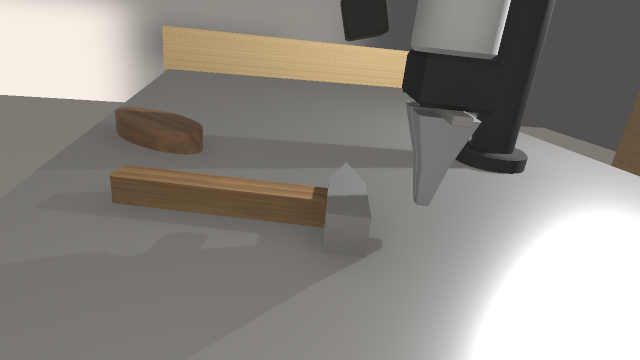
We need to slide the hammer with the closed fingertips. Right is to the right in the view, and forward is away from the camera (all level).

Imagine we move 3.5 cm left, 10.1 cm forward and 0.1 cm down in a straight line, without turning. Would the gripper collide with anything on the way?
No
